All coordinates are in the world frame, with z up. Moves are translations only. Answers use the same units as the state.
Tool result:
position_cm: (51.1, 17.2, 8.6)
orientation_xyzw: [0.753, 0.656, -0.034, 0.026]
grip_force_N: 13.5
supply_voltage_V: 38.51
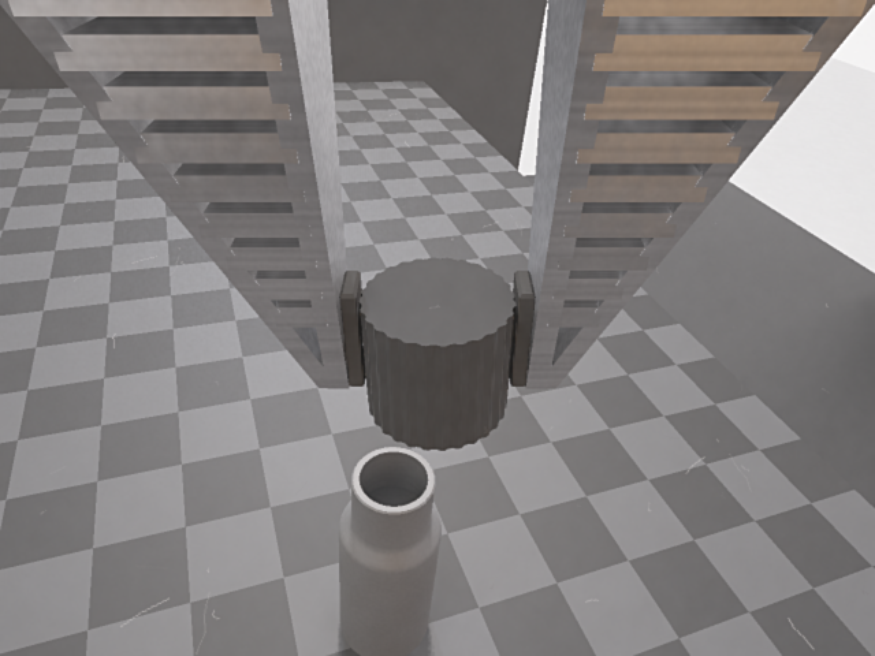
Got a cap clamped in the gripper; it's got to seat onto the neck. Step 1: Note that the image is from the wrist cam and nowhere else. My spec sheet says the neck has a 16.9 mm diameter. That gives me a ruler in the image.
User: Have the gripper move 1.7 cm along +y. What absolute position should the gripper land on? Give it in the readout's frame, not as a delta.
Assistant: (51.1, 18.9, 8.6)
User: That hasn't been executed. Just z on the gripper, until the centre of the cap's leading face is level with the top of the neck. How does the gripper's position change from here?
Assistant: (0.0, 0.0, -2.6)
